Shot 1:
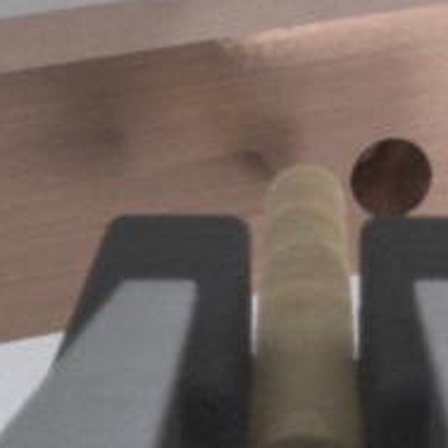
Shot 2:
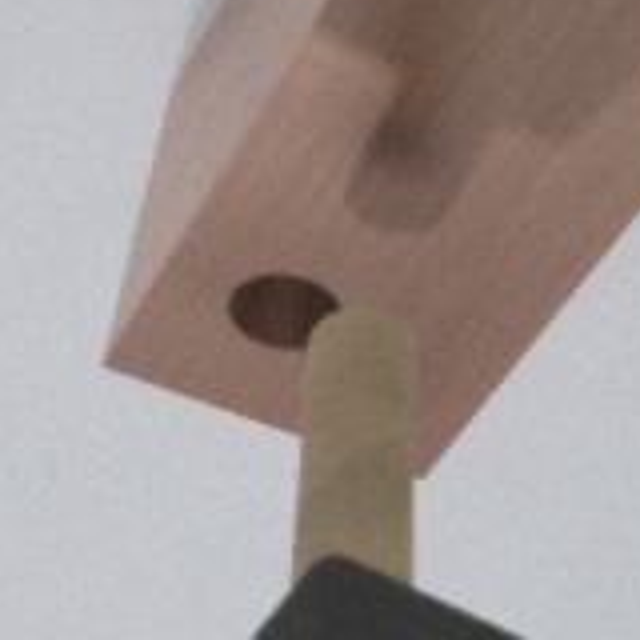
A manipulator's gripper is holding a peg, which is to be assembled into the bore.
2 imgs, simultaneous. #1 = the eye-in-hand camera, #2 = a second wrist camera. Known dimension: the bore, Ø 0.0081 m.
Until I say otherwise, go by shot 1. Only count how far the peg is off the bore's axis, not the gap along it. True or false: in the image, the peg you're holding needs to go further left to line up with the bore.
False
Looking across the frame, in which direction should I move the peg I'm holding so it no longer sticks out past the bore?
To the right.
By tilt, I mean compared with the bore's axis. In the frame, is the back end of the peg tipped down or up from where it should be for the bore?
down
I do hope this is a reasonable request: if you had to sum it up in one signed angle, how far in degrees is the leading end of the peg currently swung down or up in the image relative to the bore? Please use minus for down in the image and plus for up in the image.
+1.7°
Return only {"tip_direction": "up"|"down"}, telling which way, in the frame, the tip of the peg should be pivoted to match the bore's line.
{"tip_direction": "down"}
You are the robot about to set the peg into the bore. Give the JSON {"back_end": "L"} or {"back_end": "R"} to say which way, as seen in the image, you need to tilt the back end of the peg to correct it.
{"back_end": "R"}
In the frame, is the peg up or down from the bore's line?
It's up from the line in the frame.
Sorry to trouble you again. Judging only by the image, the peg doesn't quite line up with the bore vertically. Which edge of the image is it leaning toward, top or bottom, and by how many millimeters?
Top, 1.3 mm
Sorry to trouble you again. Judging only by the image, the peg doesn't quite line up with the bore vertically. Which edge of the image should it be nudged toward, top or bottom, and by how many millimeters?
Bottom, 1.3 mm
